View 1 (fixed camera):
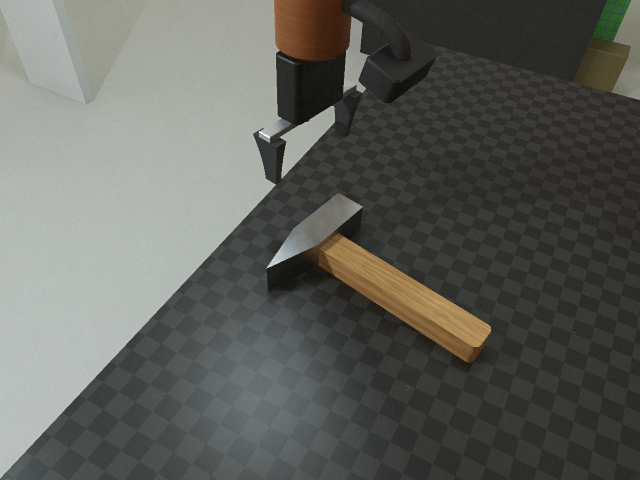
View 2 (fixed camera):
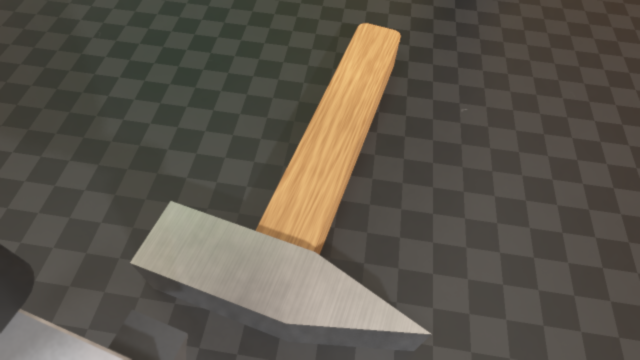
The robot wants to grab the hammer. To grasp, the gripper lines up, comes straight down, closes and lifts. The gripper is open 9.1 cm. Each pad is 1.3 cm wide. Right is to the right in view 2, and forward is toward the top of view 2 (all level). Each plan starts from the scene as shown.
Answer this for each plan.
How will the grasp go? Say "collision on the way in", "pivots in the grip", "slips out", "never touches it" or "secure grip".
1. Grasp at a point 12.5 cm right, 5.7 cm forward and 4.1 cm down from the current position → collision on the way in
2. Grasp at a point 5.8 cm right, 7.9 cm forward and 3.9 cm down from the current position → pivots in the grip
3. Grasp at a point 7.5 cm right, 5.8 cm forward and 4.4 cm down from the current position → secure grip
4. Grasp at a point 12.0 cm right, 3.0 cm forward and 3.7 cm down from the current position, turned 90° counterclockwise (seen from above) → pivots in the grip
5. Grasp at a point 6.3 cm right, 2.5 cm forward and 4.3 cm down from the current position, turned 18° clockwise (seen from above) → collision on the way in
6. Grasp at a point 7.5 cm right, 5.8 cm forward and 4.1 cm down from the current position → secure grip
